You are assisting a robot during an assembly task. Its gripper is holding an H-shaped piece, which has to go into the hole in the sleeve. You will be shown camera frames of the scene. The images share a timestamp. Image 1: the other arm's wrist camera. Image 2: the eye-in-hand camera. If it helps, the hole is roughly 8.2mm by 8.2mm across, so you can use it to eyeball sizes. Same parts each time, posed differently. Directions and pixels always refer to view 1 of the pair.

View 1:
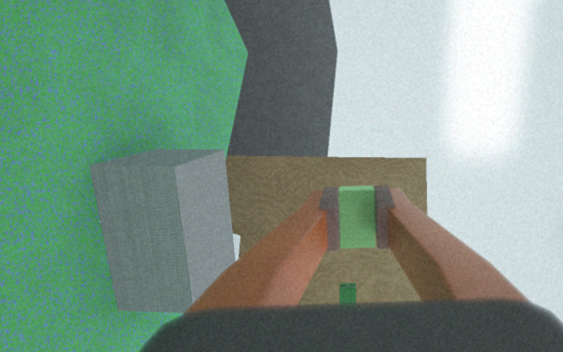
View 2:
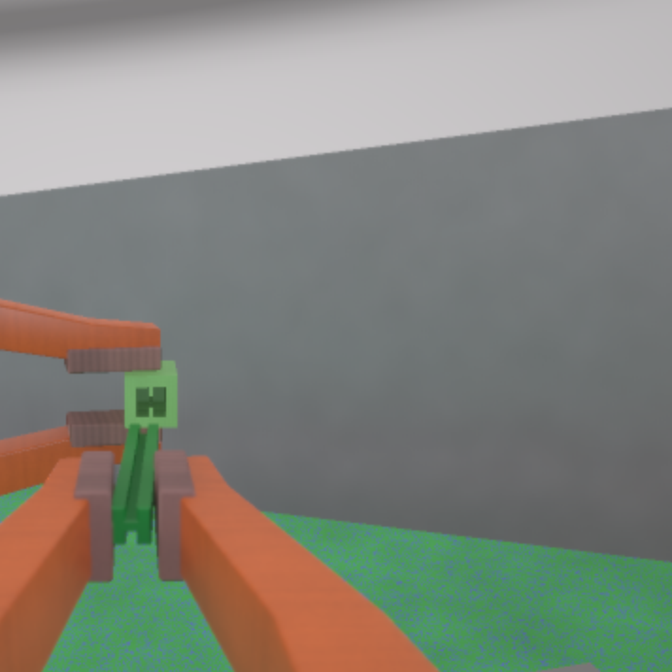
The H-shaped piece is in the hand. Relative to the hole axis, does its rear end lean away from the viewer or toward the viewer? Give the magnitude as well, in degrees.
Toward, 2.1°
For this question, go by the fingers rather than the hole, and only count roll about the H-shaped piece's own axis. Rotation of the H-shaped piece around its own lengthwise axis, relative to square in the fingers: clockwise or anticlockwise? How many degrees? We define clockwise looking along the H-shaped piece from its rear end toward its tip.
0.0°
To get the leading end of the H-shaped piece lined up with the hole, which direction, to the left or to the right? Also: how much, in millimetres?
Right, 4.9 mm

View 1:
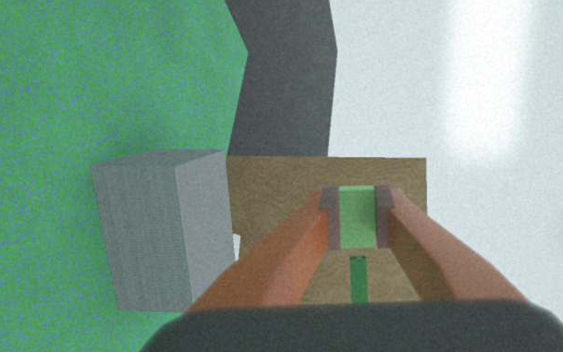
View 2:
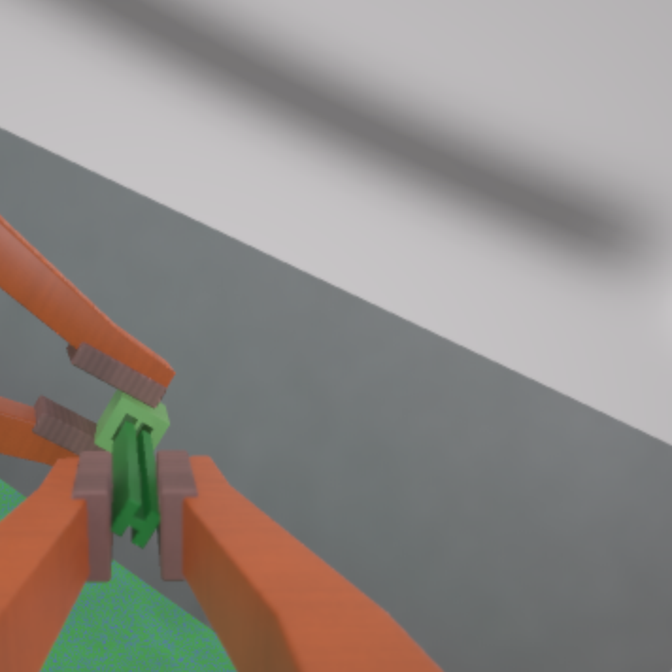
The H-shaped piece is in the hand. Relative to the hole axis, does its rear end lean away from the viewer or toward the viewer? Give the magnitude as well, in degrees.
Away, 0.2°
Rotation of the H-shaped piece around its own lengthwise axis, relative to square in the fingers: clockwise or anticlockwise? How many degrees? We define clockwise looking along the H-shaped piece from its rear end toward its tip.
Clockwise, 31.2°
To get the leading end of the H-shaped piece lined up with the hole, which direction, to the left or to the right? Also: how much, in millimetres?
0.0 mm

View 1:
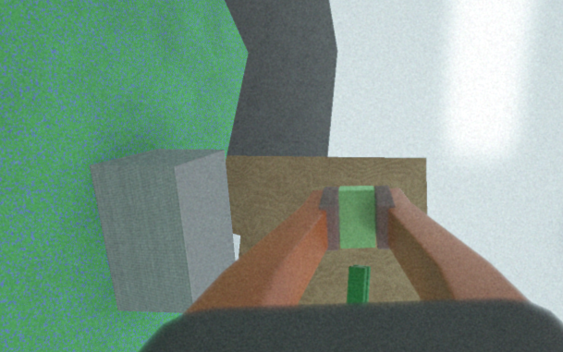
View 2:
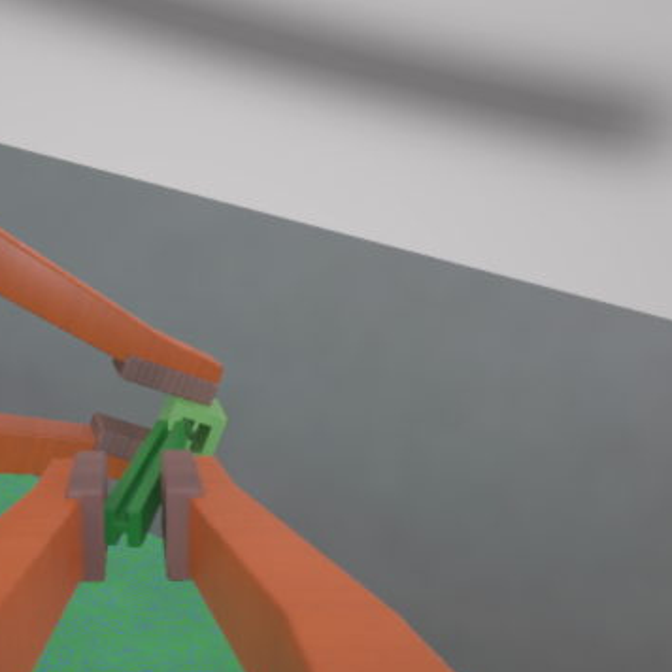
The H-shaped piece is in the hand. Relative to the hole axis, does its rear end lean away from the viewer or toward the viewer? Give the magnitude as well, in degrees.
Toward, 10.2°
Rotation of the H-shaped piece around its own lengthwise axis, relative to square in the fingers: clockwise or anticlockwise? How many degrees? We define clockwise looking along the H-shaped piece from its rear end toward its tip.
Anticlockwise, 0.1°
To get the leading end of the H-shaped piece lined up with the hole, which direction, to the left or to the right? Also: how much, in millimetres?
Left, 0.6 mm

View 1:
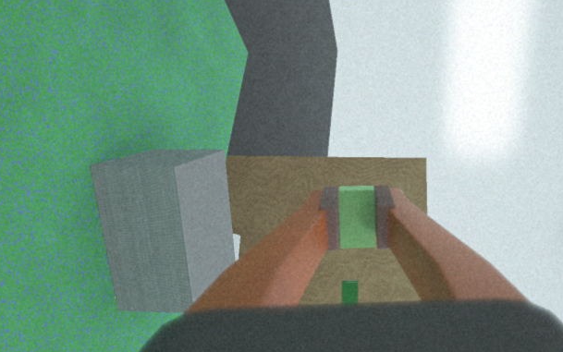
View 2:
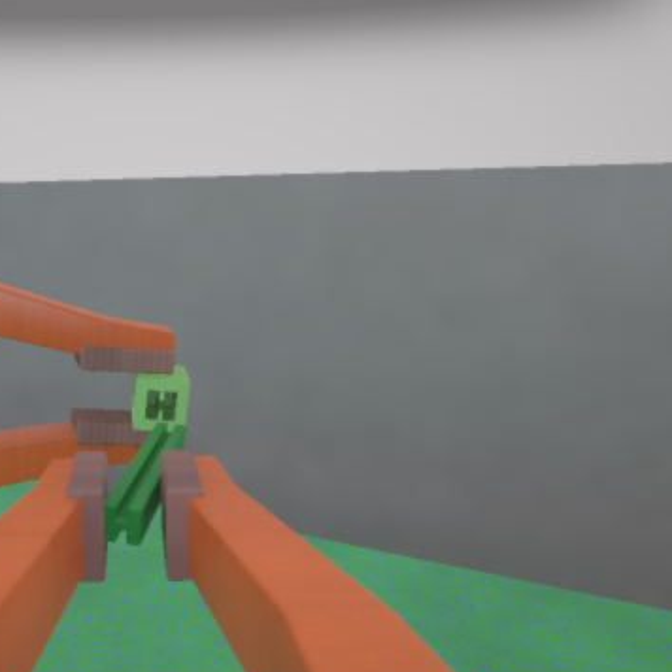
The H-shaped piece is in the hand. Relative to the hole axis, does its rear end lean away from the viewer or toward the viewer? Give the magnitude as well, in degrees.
Toward, 11.0°
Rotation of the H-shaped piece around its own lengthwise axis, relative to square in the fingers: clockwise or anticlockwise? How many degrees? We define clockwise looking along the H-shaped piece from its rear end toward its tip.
Clockwise, 4.6°
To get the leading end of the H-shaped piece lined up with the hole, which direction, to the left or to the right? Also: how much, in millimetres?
Right, 3.9 mm
